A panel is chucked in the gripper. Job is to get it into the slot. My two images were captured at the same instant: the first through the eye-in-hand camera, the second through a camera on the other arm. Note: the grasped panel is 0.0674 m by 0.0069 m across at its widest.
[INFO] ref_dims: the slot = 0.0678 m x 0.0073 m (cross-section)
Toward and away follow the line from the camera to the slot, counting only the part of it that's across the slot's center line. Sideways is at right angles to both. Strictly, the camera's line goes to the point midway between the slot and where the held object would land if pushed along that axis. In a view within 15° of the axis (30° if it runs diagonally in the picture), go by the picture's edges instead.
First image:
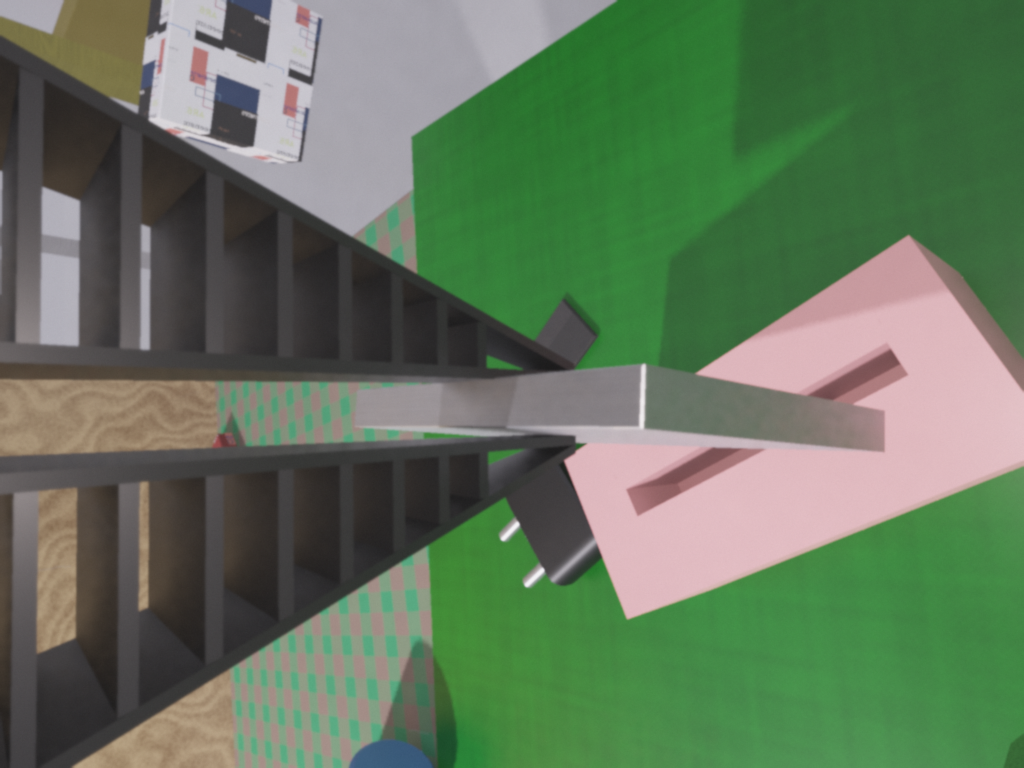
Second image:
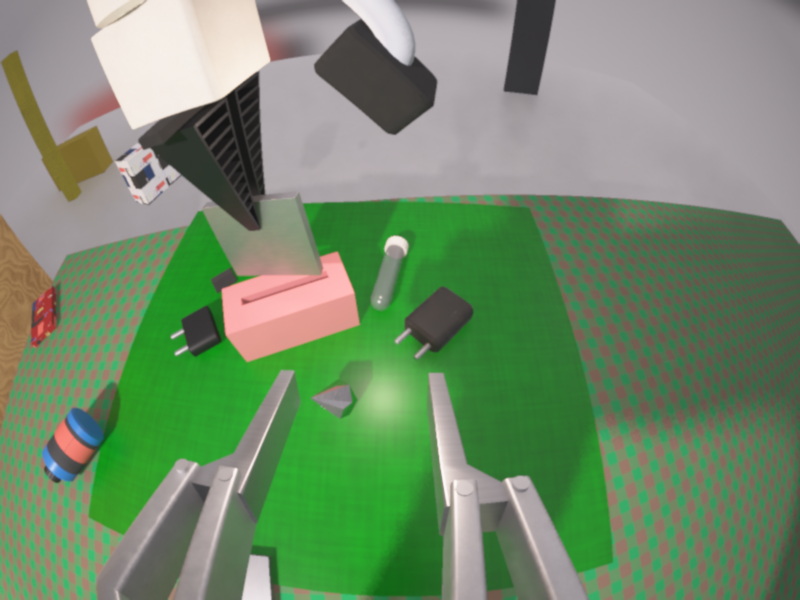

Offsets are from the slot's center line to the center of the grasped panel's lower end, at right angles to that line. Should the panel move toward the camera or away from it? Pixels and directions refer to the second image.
toward
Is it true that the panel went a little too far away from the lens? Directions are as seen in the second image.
Yes
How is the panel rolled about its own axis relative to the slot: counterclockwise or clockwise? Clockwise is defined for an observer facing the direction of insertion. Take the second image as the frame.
clockwise
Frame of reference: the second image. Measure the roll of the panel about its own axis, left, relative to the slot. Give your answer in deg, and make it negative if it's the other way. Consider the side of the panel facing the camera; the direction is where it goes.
28
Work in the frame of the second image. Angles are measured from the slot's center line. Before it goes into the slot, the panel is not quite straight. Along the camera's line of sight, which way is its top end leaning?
Away from the camera
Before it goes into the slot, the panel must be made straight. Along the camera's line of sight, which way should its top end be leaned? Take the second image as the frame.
Toward the camera
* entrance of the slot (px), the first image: [745, 440]
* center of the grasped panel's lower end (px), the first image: [707, 430]
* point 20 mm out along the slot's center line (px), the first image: [699, 442]
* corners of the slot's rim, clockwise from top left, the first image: [625, 489], [887, 342], [908, 375], [637, 516]
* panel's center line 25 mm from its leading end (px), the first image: [626, 421]
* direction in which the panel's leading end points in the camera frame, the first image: [0.77, 0.11, 0.63]
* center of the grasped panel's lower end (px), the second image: [278, 272]
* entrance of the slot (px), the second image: [283, 287]
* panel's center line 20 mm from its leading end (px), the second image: [268, 250]
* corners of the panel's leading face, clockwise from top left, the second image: [241, 269], [323, 268], [321, 275], [237, 275]
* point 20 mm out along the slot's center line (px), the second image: [276, 269]
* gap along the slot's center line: 14.6 mm
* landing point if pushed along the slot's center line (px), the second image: [283, 285]
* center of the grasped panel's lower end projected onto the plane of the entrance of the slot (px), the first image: [740, 430]
